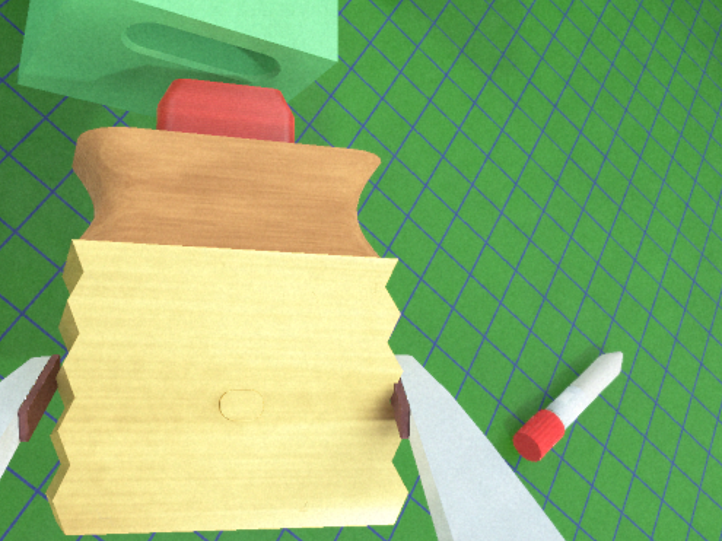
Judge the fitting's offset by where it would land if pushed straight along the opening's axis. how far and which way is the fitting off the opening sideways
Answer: 5.3 mm right

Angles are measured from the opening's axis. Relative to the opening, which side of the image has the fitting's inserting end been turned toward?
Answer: Left

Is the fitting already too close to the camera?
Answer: No

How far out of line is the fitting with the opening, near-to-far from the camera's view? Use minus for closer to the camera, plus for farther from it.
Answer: +2.9 mm

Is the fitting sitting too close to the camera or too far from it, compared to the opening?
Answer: Too far

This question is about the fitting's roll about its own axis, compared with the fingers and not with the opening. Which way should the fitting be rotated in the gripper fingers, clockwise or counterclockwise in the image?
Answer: Counterclockwise

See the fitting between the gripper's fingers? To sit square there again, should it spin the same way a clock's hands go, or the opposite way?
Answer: It should spin the opposite way to a clock's hands, by 16°.

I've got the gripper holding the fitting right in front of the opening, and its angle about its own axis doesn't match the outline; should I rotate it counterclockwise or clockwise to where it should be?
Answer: Rotate it 12° clockwise.

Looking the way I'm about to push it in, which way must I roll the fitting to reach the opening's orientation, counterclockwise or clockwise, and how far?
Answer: Clockwise, 12°.

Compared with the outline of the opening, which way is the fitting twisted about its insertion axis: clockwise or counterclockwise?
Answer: It's twisted counterclockwise.

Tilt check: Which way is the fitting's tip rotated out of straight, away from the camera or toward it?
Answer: The tip is rotated 4° toward the camera.

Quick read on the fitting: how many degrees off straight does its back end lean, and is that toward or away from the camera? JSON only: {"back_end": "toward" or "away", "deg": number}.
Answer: {"back_end": "away", "deg": 4}

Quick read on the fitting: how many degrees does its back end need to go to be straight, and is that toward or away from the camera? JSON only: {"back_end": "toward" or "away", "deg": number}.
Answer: {"back_end": "toward", "deg": 4}
